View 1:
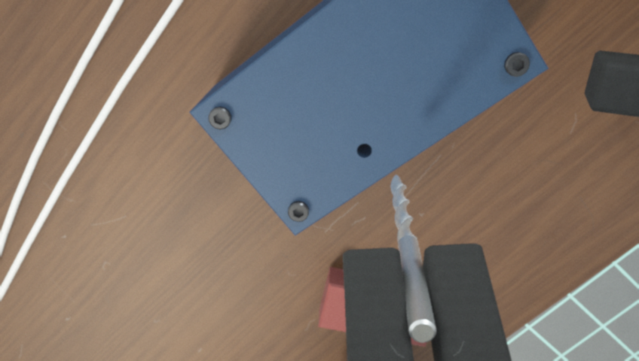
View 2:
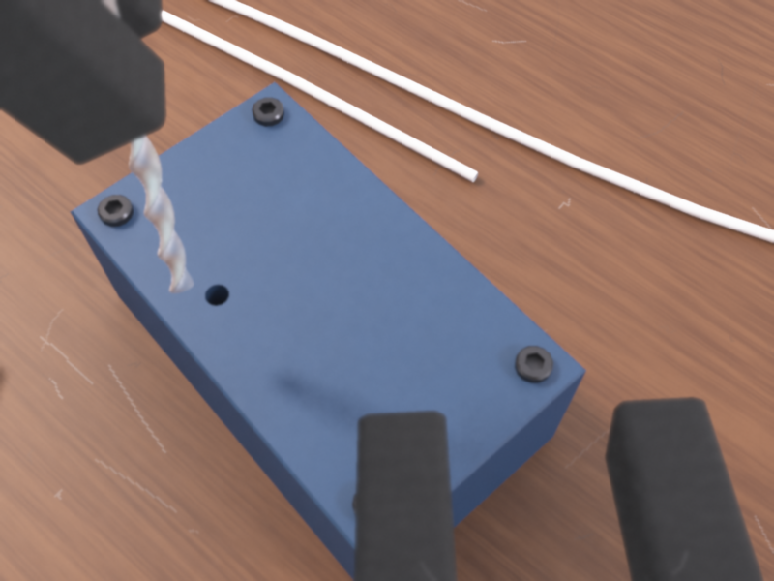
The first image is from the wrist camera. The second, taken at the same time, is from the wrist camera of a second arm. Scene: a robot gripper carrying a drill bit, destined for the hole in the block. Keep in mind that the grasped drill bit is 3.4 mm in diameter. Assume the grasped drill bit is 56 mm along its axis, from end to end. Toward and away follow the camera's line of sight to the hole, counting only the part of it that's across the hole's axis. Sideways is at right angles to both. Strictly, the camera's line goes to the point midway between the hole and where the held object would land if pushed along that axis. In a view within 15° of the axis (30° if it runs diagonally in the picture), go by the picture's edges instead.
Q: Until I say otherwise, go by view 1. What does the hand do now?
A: Tilt the drill bit's back end 2 degrees to the right and 3 degrees further from the camera, pivoting on its leading end. Move the drill bit 6.1 mm to the left and 3.5 mm nearer to the camera. Then slide it straight in.
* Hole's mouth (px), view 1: [364, 150]
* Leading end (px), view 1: [397, 181]
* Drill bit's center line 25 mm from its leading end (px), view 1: [405, 229]
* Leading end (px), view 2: [181, 287]
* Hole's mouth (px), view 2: [217, 295]
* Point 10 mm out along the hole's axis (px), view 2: [204, 261]
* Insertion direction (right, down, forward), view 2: [0.01, 0.48, 0.87]
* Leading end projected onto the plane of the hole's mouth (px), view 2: [202, 335]
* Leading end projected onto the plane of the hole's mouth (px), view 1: [391, 158]
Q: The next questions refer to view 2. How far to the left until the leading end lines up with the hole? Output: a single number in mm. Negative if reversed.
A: -4.2
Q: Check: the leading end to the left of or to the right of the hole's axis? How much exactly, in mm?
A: Left, 4.2 mm
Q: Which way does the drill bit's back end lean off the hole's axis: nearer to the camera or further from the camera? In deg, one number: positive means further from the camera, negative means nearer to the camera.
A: +2
